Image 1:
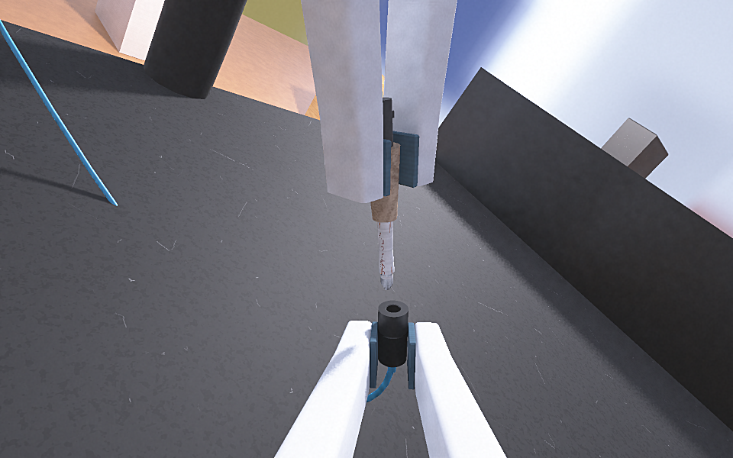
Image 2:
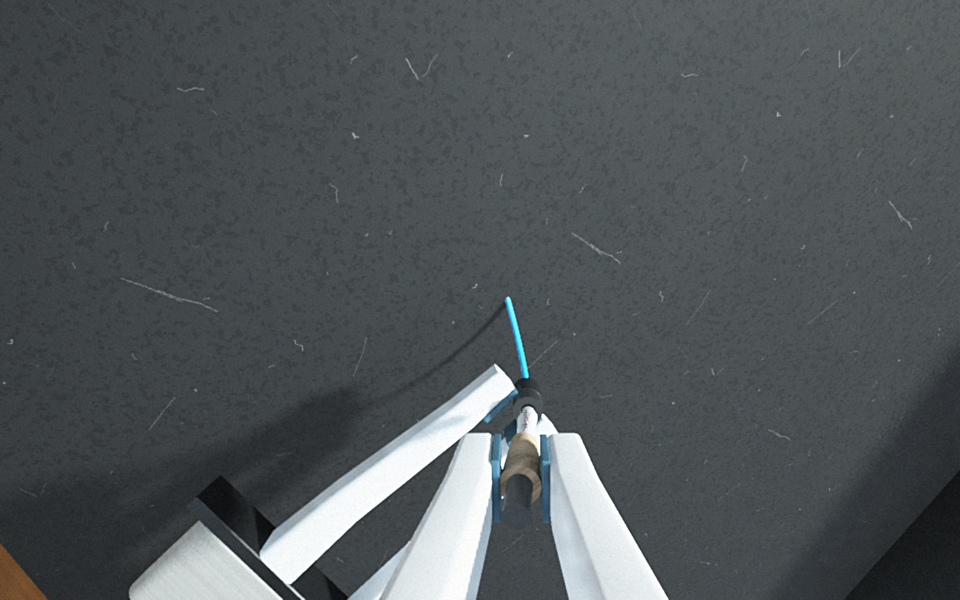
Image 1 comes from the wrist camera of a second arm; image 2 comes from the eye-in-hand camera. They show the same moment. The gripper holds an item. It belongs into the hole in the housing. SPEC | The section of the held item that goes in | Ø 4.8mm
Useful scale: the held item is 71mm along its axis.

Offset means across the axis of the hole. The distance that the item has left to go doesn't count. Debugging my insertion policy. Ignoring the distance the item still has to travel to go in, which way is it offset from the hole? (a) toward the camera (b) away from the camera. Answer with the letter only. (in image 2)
a

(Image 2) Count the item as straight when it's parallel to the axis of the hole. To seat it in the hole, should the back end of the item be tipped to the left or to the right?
right

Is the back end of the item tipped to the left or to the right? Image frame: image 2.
left

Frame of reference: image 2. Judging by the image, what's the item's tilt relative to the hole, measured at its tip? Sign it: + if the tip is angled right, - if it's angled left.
4°
